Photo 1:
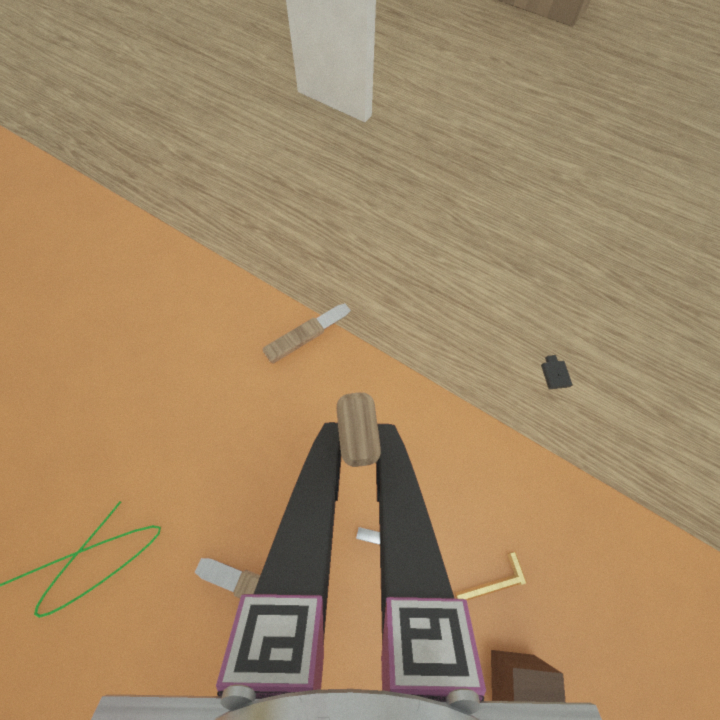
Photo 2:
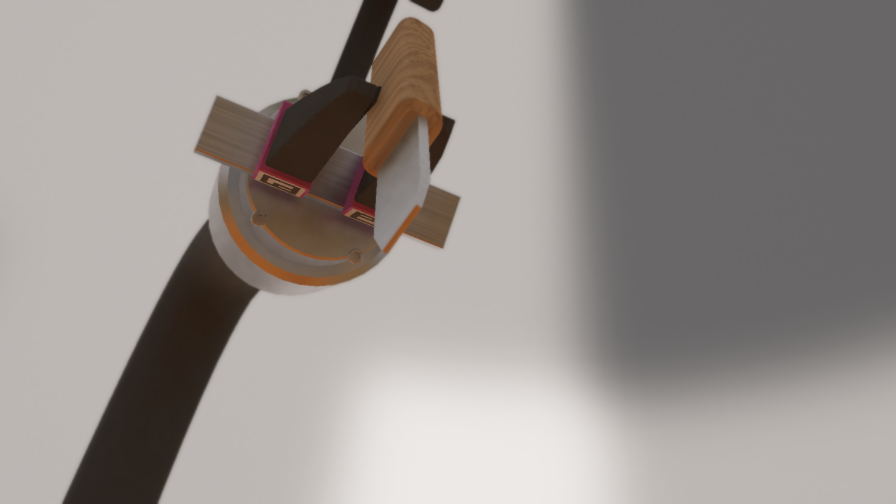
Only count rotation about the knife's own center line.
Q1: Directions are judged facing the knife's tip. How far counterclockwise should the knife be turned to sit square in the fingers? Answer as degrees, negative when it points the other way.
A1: 9
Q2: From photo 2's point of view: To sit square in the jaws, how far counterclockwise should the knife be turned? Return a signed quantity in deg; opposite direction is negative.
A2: 9
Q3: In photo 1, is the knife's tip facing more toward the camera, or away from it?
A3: Away
